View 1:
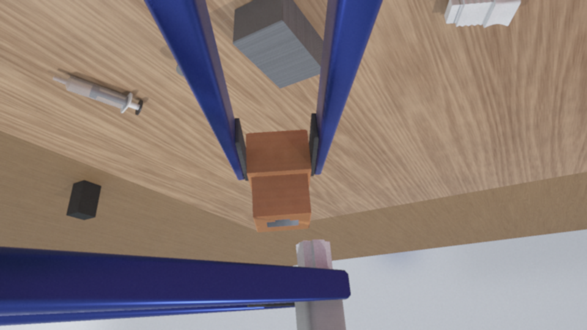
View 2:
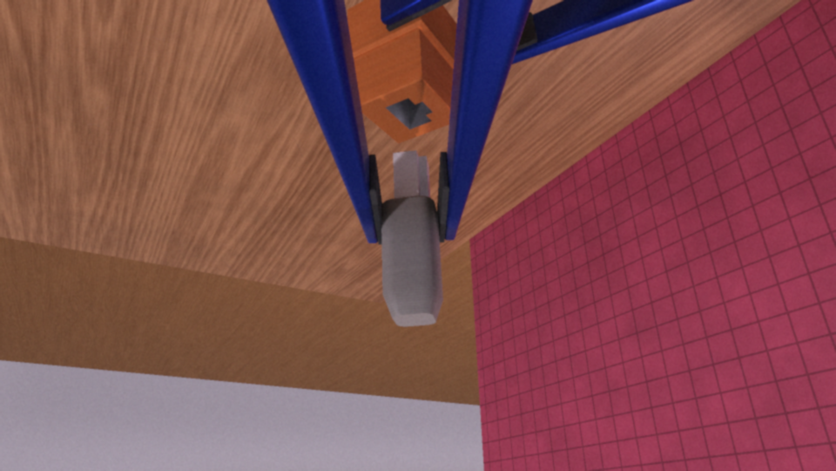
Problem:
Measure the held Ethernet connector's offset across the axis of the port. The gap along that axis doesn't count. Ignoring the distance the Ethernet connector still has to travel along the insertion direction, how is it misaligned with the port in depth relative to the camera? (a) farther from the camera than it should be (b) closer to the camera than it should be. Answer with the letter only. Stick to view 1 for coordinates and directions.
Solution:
a

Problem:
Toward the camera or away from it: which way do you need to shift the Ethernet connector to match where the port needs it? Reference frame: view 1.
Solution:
Toward

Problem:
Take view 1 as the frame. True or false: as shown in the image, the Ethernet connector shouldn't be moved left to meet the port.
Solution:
False

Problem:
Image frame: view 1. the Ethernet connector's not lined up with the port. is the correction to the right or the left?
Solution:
to the left
